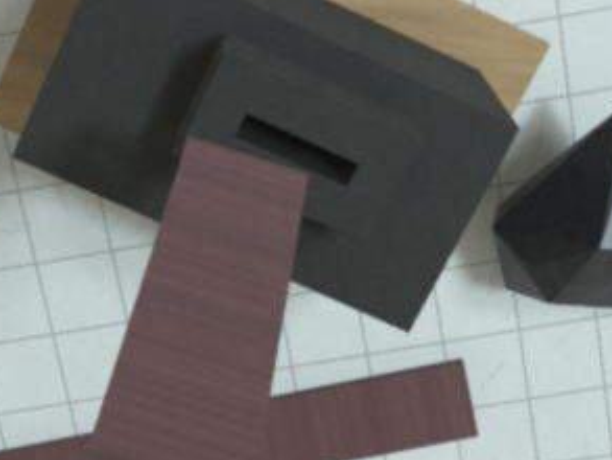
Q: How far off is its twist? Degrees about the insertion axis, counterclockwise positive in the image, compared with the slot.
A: +8
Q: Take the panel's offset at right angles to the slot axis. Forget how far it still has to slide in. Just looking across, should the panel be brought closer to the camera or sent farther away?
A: farther away
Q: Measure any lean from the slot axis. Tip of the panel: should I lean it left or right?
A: Left.
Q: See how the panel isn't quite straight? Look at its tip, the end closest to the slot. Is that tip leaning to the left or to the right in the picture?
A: Right
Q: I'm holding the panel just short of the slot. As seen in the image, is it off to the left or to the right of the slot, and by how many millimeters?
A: To the left, 6.5 mm
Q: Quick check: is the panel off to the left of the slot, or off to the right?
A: It's off to the left.
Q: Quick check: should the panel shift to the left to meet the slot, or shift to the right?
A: It should shift to the right.
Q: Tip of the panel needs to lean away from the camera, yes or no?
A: Yes
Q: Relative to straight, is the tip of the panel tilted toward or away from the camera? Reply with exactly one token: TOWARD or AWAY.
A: TOWARD
